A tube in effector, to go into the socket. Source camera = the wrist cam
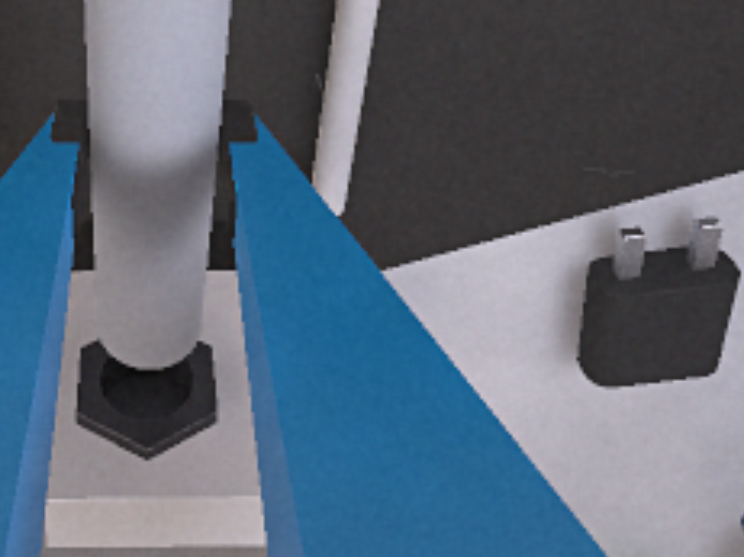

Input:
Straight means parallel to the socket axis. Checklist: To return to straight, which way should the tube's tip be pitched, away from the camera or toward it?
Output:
The tip should be pitched 7° toward the camera.
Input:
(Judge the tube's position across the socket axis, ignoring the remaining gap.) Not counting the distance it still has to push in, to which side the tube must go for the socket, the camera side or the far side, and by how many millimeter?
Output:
To the far side, 9.6 mm.
